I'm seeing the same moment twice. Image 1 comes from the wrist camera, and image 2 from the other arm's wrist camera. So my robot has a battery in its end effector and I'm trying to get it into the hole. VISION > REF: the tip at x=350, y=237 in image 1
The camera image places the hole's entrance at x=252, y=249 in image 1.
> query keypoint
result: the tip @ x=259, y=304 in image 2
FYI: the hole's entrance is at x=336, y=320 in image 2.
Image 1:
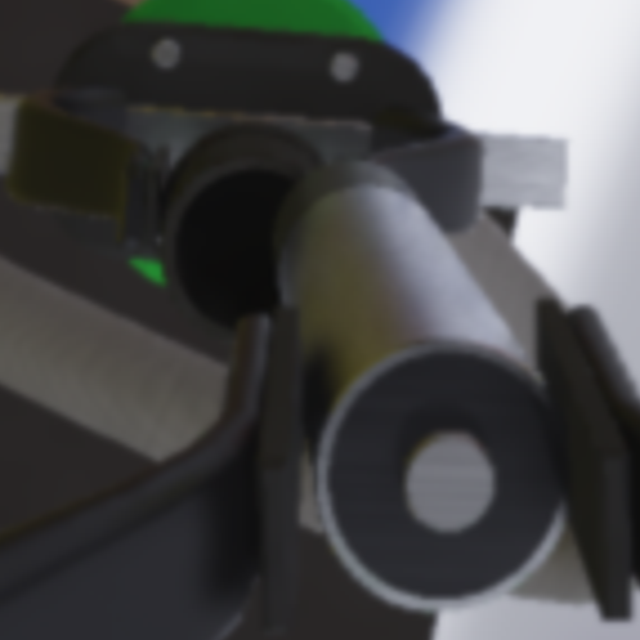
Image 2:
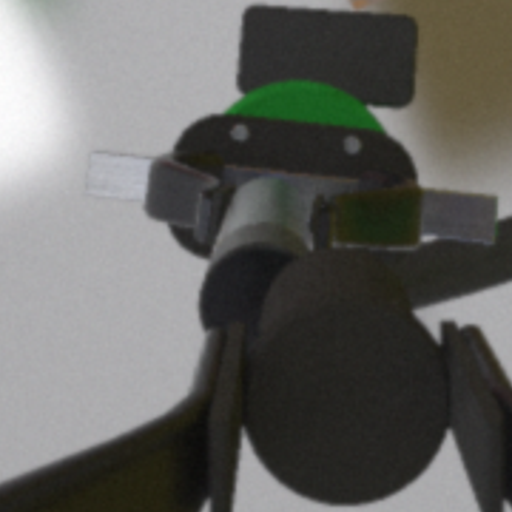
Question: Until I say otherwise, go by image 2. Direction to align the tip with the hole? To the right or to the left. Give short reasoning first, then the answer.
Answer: Tip at x=259, y=304, hole at x=336, y=320
Gap along the axis ≈ 0.7 mm
Pushed straight in, it lands at x=259, y=306
Its miss has a component of 77.5 px to the left
Scale that way ≈ 6.77 px/mm
Offset = 77.5 / 6.77 = 11.4 mm
Answer: Right

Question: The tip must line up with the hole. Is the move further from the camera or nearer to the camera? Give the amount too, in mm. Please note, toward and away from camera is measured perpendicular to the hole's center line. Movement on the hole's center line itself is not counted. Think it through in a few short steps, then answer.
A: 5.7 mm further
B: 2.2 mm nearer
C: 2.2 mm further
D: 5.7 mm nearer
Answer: Tip at x=259, y=304, hole at x=336, y=320
Gap along the axis ≈ 0.7 mm
Pushed straight in, it lands at x=259, y=306
Its miss has a component of 14.9 px nearer to the camera
Scale that way ≈ 6.79 px/mm
Offset = 14.9 / 6.79 = 2.2 mm
Answer: C

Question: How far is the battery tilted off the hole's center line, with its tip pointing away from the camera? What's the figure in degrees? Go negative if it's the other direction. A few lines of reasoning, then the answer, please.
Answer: Tip at x=259, y=304
50 mm back along its center line: x=266, y=231
If it were straight, that would be at x=270, y=217
The difference has a component of 14.1 px further from the camera
At about 4.78 px/mm, that's 14.1 / 4.78 = 2.9 mm
Its tail end leans asin(2.9 / 50) = 3° that way, so its tip points nearer to the camera
Answer: -3

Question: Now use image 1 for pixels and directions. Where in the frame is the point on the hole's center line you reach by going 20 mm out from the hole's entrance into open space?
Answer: x=255, y=288

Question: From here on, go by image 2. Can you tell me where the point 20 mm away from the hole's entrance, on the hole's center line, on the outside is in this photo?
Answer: x=331, y=275

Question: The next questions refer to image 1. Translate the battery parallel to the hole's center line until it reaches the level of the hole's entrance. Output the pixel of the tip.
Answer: x=349, y=236
